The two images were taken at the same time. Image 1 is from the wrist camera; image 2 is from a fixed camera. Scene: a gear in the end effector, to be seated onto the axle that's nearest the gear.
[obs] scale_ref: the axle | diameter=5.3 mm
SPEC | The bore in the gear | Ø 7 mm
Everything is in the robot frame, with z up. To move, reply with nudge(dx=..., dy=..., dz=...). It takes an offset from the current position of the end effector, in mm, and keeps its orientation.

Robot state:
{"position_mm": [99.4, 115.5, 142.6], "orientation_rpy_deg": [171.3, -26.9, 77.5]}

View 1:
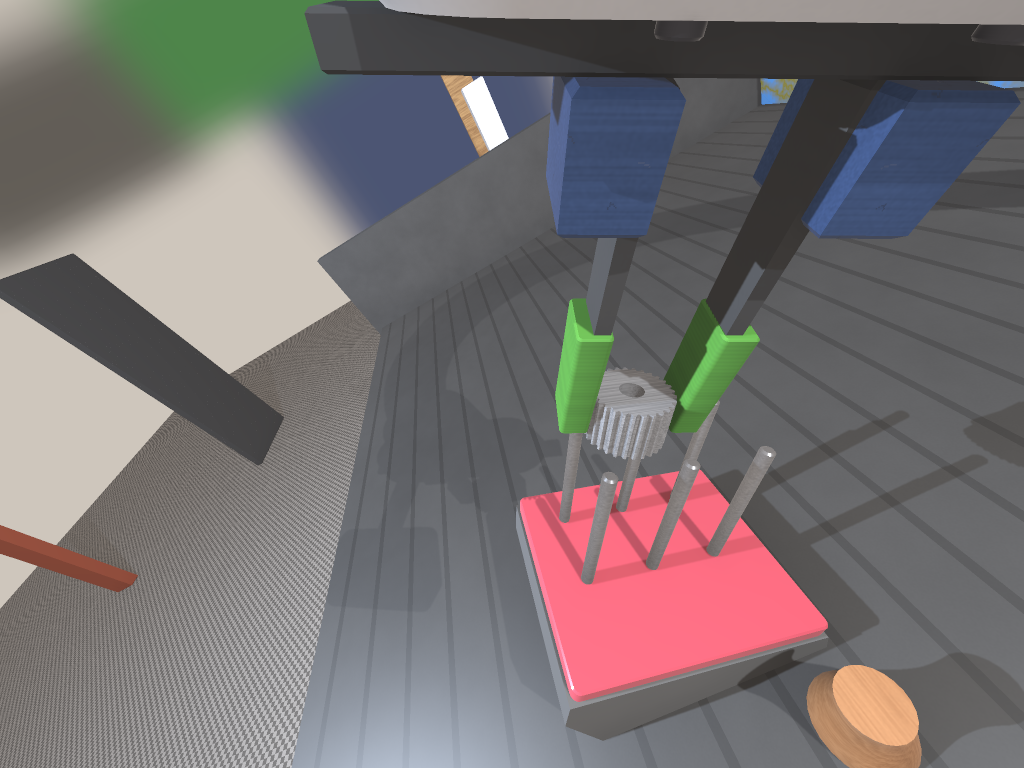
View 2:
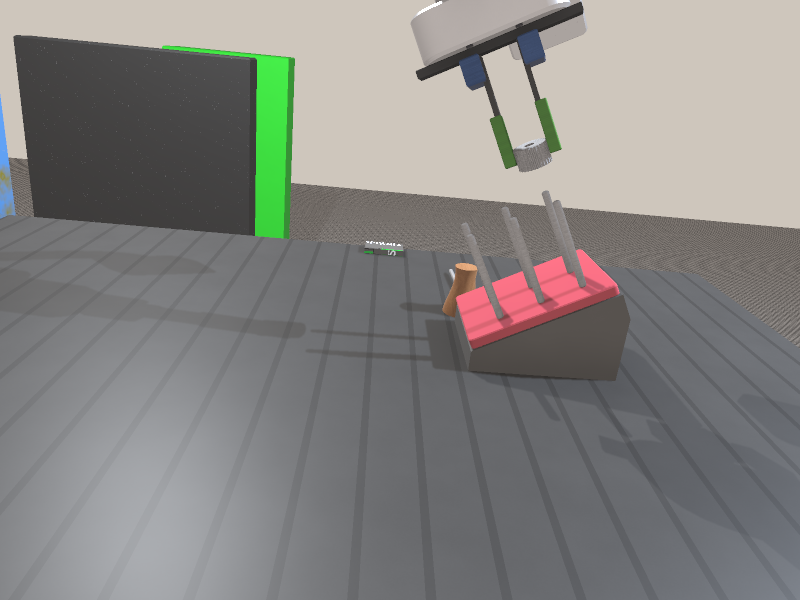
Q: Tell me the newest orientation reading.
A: [171.3, -26.9, 77.5]
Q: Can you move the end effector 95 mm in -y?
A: nudge(dx=0.0, dy=-95.0, dz=0.0)
